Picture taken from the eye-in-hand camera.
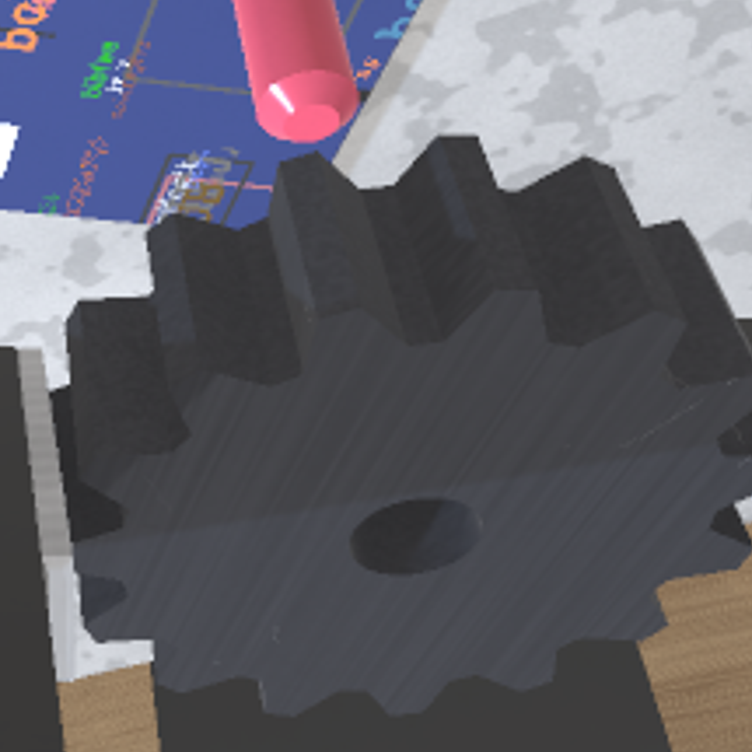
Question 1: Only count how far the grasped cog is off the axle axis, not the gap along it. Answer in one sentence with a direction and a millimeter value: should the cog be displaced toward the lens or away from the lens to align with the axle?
It should be displaced 1 mm away from the lens.
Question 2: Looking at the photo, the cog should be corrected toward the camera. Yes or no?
No
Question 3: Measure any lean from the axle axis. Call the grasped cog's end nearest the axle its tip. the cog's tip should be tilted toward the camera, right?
yes
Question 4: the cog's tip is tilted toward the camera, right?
no
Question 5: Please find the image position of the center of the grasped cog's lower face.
(373, 383)
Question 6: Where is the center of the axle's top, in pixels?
(311, 123)
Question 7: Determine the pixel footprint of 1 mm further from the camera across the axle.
8.1
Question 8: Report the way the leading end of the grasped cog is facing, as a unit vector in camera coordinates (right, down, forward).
[-0.03, -0.70, 0.72]
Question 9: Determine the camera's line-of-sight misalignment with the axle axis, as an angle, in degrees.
49
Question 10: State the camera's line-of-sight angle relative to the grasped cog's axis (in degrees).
52
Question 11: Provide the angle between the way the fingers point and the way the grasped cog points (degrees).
26
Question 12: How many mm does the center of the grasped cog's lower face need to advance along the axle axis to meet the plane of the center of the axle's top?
26 mm
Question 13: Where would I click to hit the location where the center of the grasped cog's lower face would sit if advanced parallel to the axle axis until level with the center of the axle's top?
(310, 117)
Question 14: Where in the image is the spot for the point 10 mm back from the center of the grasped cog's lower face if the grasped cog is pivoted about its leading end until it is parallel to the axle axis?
(402, 508)
